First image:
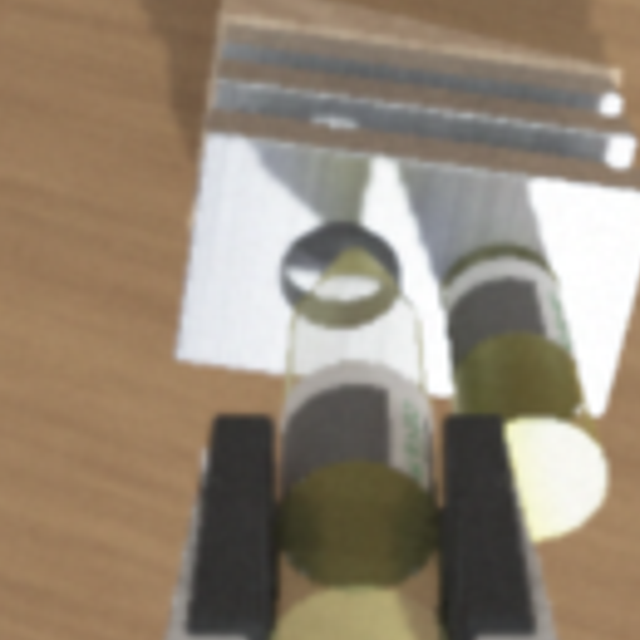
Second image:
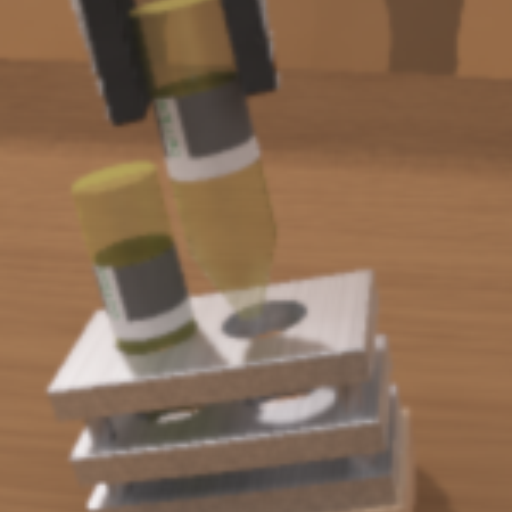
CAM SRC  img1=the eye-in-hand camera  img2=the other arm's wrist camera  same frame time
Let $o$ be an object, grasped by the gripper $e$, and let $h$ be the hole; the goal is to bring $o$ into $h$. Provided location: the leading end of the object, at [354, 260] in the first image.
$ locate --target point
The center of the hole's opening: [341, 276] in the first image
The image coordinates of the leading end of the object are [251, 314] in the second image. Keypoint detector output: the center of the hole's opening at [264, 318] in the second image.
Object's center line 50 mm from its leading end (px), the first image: [358, 575]
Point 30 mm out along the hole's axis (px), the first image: [340, 439]
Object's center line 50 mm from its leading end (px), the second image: [187, 52]
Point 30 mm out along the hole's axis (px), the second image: [228, 170]
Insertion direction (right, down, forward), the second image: [0.21, 0.93, 0.30]
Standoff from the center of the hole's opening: 0.34 cm
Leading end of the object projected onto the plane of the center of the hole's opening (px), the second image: [255, 331]
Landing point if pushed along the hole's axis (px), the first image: [354, 245]
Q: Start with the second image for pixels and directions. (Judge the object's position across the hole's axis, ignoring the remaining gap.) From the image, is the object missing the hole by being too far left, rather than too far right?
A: Yes
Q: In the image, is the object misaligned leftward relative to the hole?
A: Yes
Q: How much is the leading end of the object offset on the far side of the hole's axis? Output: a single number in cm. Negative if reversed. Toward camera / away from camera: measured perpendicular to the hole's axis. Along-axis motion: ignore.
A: -0.46
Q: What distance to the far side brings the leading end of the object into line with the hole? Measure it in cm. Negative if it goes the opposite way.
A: 0.46
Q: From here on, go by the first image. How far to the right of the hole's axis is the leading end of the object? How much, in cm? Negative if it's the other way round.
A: 0.18
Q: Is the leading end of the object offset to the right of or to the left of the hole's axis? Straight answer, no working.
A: Right
